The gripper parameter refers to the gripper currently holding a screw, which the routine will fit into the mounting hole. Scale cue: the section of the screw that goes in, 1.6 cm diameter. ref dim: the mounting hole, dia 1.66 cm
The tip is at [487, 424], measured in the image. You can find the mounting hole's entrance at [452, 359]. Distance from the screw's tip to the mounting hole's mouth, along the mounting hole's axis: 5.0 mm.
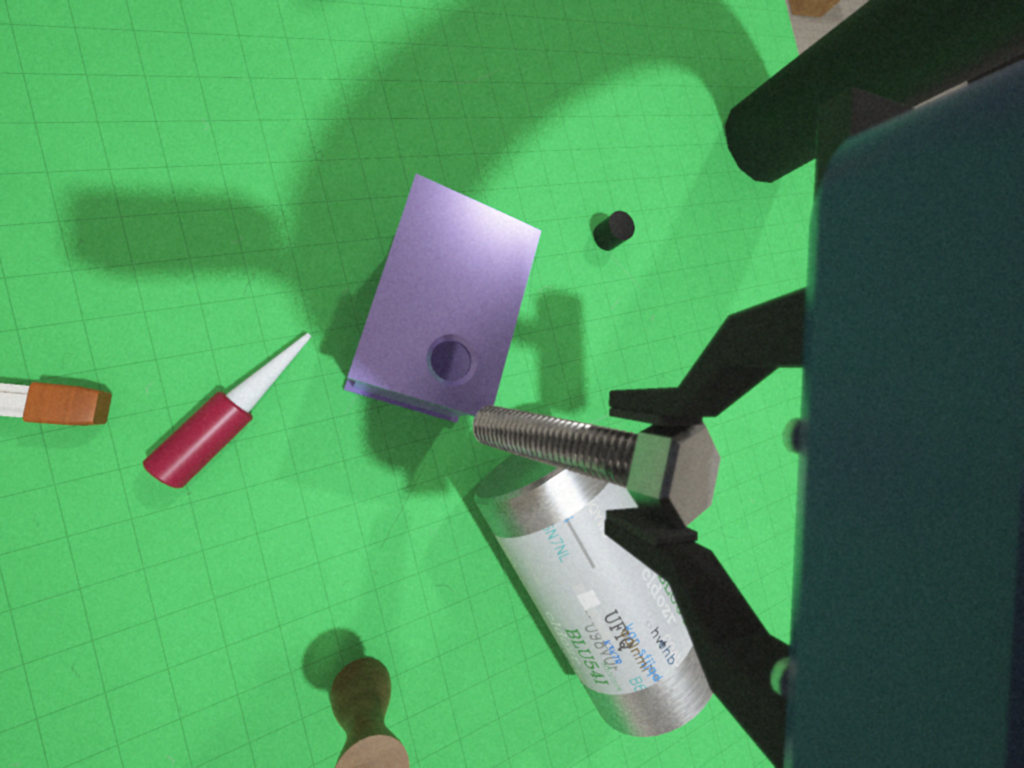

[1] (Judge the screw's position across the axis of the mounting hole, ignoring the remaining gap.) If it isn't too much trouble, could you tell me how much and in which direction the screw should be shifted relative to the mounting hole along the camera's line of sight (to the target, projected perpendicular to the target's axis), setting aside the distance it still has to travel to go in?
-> 5.0 mm toward the camera
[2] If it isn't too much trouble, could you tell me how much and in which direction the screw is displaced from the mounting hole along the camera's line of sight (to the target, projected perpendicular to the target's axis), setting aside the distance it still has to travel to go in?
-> 5.0 mm away from the camera
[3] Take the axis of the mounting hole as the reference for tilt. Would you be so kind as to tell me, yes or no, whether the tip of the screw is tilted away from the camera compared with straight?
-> No
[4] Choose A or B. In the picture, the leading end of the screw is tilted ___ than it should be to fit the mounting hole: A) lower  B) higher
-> B
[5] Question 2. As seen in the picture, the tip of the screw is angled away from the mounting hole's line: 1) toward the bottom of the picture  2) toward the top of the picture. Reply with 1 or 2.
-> 2
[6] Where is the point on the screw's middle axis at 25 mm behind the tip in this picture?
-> [531, 435]
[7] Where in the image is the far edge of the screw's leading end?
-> [501, 418]
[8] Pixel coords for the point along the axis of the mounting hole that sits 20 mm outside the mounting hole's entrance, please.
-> [466, 351]
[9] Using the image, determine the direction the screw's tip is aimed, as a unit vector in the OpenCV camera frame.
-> [-0.64, -0.08, 0.76]
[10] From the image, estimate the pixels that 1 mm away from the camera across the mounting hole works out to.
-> 2.5
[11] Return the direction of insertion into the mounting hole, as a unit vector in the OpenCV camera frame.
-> [-0.36, 0.10, 0.93]
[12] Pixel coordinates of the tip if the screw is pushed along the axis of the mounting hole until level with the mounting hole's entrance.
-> [483, 424]
